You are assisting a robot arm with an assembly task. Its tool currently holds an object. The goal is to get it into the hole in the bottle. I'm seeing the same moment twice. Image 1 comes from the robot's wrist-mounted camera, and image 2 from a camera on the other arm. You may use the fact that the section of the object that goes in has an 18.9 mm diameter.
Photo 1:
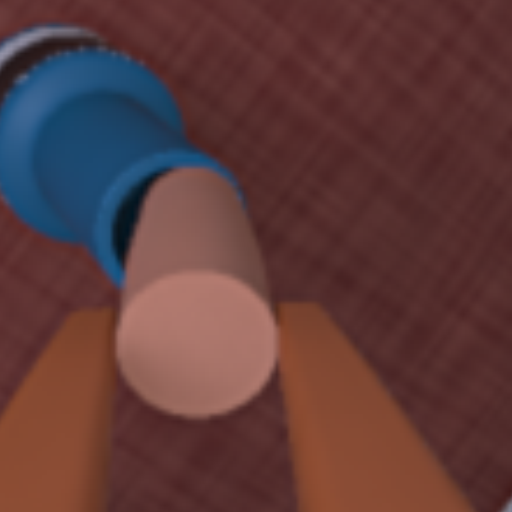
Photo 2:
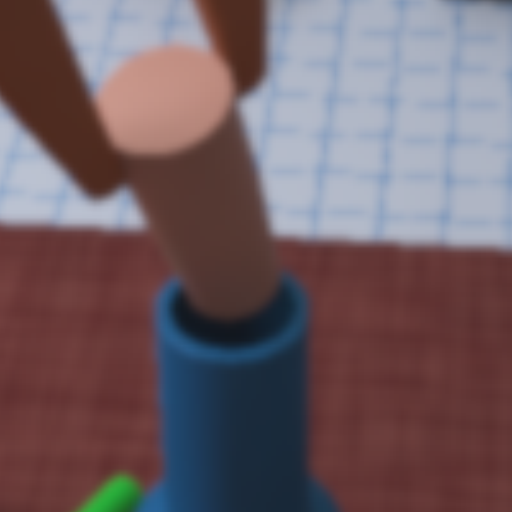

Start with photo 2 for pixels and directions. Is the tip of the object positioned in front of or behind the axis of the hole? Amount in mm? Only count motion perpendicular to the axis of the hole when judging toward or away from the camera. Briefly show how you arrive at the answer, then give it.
Photo 2: tip at (233, 279), hole at (232, 306)
Photo 1: tip at (192, 213), hole at (173, 229)
Let g be the gap along the axis, d the offset away from photo 2's camera, and s the offset to the right in photo 2
s ≈ 0.3 mm
In photo 2 it looks 4.3 mm out along the axis: 0.75 g + 0.67 d = 4.3
In photo 1 it looks -3.7 mm across the axis (down is positive): -0.97 d - 0.25 s = -3.7
Solving: g = 2.4 mm, d = 3.7 mm
Answer: 3.7 mm behind

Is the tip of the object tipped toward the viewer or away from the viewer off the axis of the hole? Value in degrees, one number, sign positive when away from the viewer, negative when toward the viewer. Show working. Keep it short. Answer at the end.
If it were straight, the object would be seen about 49° from end-on
It's seen about 37° from end-on
Its tail end leans 49 - 37 = 12° toward the viewer, so its tip points away from the viewer
Answer: 12

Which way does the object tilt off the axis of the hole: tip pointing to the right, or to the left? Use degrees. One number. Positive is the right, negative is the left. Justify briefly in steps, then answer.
Tip at (233, 279)
30 mm back along its center line: (188, 162)
If it were straight, that would be at (230, 125)
The difference has a component of 42.6 px to the left
At about 6.8 px/mm, that's 42.6 / 6.8 = 6.3 mm
Its tail end leans asin(6.3 / 30) = 12° that way, so its tip points to the right
Answer: 12

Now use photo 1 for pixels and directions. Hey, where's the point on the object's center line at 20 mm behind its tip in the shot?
(194, 266)

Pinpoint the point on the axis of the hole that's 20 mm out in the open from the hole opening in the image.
(216, 270)

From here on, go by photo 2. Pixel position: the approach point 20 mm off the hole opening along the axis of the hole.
(230, 207)

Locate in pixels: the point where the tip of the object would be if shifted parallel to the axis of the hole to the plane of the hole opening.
(234, 290)

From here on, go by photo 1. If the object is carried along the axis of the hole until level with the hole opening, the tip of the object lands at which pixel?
(188, 209)
